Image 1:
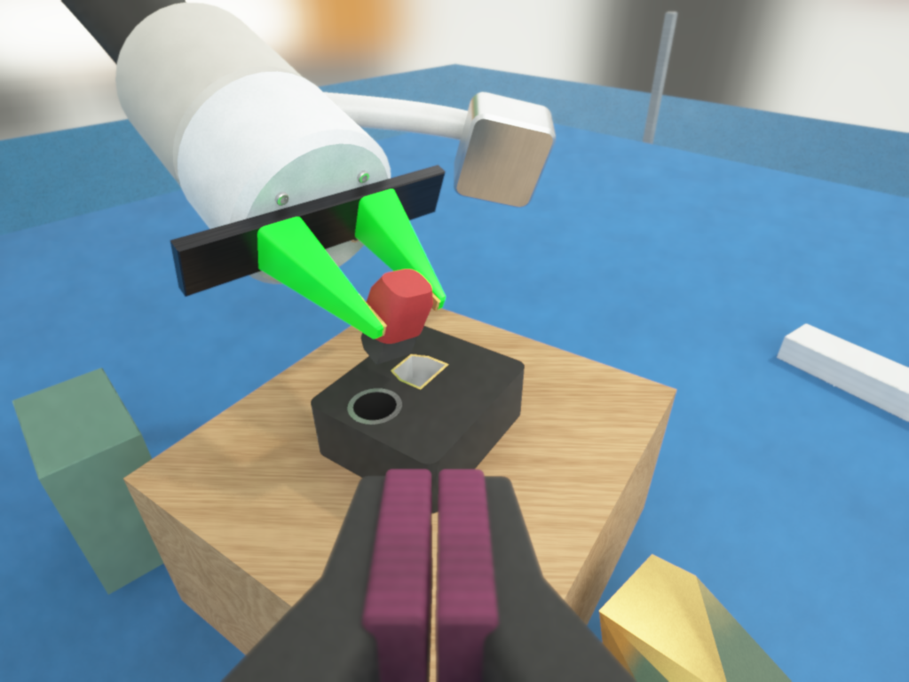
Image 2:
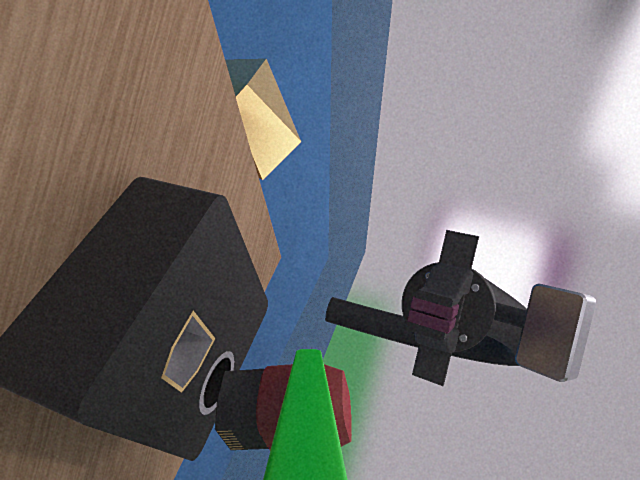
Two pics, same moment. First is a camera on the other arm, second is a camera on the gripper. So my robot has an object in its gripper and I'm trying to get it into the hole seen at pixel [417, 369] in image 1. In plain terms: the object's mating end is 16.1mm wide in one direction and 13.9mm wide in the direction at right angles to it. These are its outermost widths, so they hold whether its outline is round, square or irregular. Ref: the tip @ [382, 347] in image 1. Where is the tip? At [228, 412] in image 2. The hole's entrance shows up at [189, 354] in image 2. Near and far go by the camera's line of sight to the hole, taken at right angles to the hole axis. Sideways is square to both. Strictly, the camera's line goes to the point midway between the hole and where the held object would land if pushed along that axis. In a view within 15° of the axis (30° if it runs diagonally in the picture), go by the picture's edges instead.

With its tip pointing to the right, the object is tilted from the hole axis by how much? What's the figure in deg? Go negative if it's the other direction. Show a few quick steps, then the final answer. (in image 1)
Tip at [382, 347]
30 mm back along its center line: [406, 284]
If it were straight, that would be at [376, 275]
The difference has a component of 29.6 px to the right
At about 2.95 px/mm, that's 29.6 / 2.95 = 10.0 mm
Its tail end leans asin(10.0 / 30) = 19° that way, so its tip points to the left
Answer: -19
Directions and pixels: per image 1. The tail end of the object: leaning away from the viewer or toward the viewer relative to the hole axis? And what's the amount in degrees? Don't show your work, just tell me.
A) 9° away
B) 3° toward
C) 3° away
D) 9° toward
D
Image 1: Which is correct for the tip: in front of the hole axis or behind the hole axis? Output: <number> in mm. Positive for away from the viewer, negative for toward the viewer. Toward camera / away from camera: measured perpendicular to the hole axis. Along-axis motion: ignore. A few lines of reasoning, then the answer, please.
Image 1: tip at [382, 347], hole at [417, 369]
Image 2: tip at [228, 412], hole at [189, 354]
Let g be the gap along the axis, d the offset away from image 1's camera, and s the offset to the right in image 1
s ≈ -12.6 mm
In image 1 it looks 9.0 mm out along the axis: 0.8 g + 0.6 d + 0.02 s = 9.0
In image 2 it looks 15.2 mm out along the axis: 0.89 g - 0.4 d - 0.23 s = 15.2
Solving: g = 13.0 mm, d = -1.9 mm
Answer: -1.9
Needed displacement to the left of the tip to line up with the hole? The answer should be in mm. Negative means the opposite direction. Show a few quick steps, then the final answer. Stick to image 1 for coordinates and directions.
Tip at [382, 347], hole at [417, 369]
Gap along the axis ≈ 13.0 mm
Pushed straight in, it lands at [385, 374]
Its miss has a component of 32.6 px to the left
Scale that way ≈ 2.59 px/mm
Offset = 32.6 / 2.59 = 12.6 mm
Answer: -12.6
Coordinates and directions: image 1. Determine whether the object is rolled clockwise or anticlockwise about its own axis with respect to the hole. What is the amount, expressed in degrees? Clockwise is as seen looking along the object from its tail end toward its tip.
clockwise, 14°
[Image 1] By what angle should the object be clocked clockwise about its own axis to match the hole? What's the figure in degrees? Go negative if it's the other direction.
-14
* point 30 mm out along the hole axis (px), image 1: [414, 302]
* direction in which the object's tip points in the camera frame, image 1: [-0.34, 0.71, 0.61]
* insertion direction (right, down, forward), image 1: [0.01, 0.83, 0.56]
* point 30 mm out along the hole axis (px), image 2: [296, 392]
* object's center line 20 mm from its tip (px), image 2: [304, 408]
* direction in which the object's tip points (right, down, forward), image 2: [-0.98, 0.12, 0.14]
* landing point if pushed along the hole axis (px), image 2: [185, 395]
